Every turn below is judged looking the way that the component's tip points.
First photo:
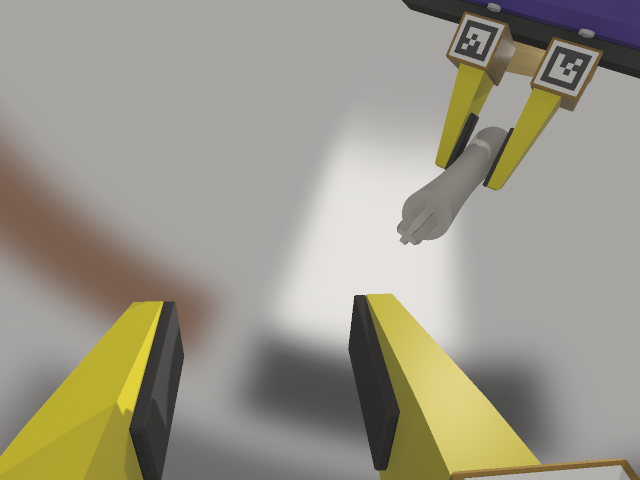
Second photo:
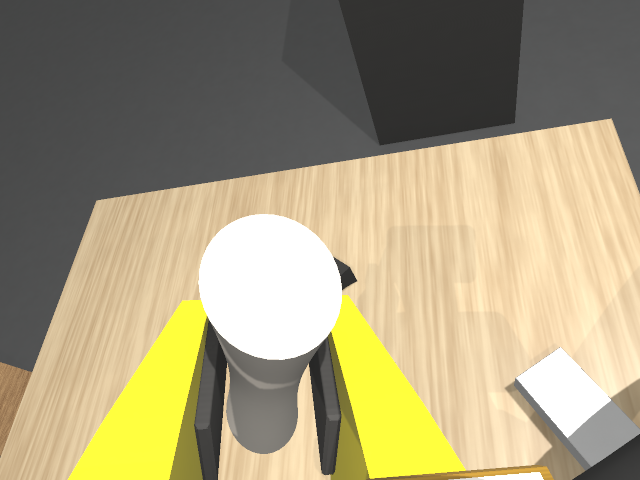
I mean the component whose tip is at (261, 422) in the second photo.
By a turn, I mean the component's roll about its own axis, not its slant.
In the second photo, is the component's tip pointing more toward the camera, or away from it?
away

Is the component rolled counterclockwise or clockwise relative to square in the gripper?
counterclockwise
